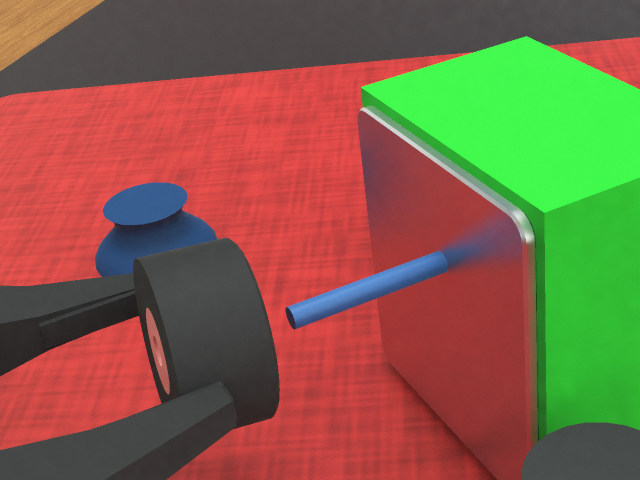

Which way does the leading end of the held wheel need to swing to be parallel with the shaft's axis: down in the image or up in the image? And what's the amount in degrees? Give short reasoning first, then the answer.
Leading end at [249, 327]
20 mm back along its center line: [160, 350]
If it were straight, that would be at [163, 359]
The difference has a component of 9.5 px up in the image
At about 4.69 px/mm, that's 9.5 / 4.69 = 2.0 mm
Its back end leans asin(2.0 / 20) = 6° that way, so its leading end points down in the image
Final answer: 6° up

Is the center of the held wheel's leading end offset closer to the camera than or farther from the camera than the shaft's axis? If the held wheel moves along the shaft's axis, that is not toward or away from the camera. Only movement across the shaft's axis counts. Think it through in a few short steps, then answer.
Leading end at [249, 327], shaft at [290, 318]
Gap along the axis ≈ 7.2 mm
Pushed straight on, it lands at [279, 315]
Its miss has a component of 9.4 px farther from the camera
Scale that way ≈ 1.18 px/mm
Offset = 9.4 / 1.18 = 8.0 mm
Final answer: Farther

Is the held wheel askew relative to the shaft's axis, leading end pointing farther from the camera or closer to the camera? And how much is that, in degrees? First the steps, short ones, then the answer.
If it were straight, the held wheel would be seen about 77° from end-on
It's seen about 78° from end-on
Its back end leans 78 - 77 = 1° farther from the camera, so its leading end points closer to the camera
Final answer: 1° closer

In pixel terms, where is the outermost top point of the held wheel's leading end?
[226, 238]

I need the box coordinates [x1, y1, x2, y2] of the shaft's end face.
[285, 307, 295, 329]

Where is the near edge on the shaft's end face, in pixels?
[293, 317]

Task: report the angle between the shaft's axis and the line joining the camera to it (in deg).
75

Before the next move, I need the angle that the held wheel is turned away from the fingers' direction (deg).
6

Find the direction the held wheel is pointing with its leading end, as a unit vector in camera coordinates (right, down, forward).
[0.93, -0.22, 0.29]

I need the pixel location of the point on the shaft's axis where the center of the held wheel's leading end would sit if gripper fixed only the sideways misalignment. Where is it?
[259, 329]
